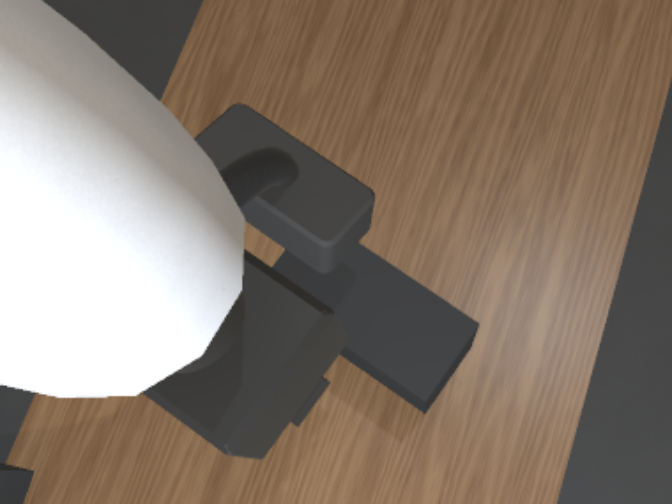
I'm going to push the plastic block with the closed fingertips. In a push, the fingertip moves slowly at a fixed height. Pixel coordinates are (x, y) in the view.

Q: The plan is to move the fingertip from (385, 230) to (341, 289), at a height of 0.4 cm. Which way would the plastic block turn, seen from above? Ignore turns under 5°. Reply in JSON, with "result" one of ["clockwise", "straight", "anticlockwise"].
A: {"result": "anticlockwise"}
